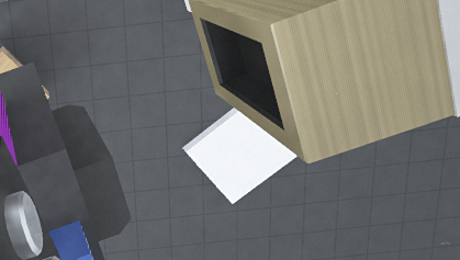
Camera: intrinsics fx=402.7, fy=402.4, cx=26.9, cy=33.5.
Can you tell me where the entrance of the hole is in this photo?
(236, 67)

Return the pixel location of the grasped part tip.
(105, 156)

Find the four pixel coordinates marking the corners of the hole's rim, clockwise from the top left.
(201, 21), (260, 45), (281, 125), (219, 83)

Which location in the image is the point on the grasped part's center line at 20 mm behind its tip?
(32, 183)

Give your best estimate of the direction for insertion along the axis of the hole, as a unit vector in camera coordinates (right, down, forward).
[0.93, -0.35, -0.07]

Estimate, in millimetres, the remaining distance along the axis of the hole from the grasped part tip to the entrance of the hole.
44 mm

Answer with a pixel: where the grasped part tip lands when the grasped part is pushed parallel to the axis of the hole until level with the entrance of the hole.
(271, 98)

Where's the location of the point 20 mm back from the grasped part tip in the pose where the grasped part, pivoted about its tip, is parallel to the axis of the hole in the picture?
(33, 182)

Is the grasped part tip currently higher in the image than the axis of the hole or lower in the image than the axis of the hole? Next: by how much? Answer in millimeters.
lower, 11 mm

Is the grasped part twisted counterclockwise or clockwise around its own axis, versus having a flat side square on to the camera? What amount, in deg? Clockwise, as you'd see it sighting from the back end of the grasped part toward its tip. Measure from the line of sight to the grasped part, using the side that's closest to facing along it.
clockwise, 35 deg

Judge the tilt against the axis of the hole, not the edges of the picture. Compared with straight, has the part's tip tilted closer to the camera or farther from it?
Farther from the camera.

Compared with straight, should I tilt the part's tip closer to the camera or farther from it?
Closer to the camera.

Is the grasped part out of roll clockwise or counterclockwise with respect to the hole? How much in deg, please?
clockwise, 4 deg

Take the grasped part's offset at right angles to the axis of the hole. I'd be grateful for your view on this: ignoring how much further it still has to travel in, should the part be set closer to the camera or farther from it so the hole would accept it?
farther

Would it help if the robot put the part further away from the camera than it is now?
Yes
